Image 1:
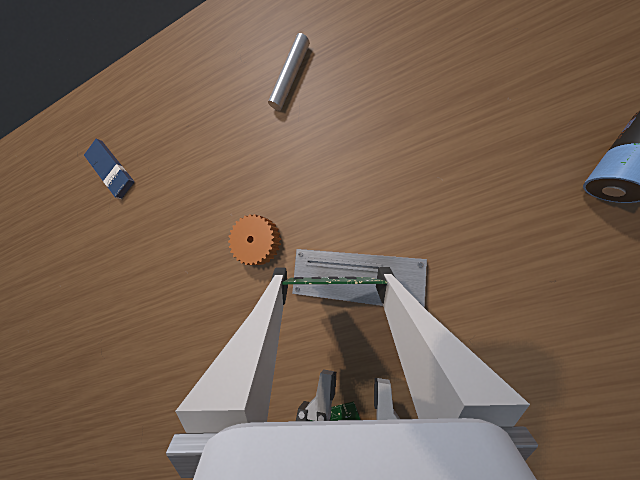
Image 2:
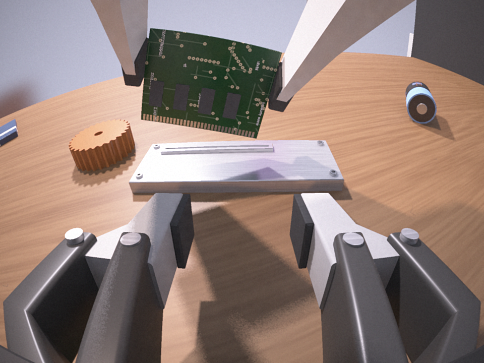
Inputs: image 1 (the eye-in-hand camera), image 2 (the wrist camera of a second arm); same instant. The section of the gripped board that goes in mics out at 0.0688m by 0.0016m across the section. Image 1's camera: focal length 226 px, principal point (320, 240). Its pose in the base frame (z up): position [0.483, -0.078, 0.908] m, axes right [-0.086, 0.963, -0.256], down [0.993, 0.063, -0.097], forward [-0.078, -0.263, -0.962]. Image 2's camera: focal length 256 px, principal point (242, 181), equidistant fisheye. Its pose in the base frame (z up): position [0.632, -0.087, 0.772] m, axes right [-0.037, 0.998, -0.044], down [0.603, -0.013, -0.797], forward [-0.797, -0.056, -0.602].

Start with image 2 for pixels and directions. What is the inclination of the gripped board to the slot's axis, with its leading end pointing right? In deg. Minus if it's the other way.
-16
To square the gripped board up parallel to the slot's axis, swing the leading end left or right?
right
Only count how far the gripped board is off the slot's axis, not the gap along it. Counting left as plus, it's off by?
8.7 mm
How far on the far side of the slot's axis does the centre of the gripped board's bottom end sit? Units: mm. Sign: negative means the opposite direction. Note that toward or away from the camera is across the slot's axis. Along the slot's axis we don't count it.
-10.8
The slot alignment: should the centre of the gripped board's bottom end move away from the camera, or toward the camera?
away
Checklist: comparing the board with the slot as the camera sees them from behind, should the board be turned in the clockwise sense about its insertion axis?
Yes
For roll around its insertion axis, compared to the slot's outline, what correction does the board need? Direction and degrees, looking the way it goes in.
Clockwise 6°
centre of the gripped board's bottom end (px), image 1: (330, 278)
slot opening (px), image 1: (341, 264)
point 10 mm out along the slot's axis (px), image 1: (340, 264)
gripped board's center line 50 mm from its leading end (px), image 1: (334, 282)
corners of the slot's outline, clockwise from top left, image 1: (308, 260), (378, 266), (377, 269), (308, 262)
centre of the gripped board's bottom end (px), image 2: (198, 128)
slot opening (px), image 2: (215, 146)
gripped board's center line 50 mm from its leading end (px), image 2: (215, 41)
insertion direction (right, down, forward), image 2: [0.04, 0.80, 0.60]
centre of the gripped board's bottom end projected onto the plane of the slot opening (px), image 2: (202, 156)
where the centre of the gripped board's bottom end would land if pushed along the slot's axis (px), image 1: (334, 276)
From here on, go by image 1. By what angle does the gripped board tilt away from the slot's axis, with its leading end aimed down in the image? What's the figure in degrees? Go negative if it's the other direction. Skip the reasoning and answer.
0
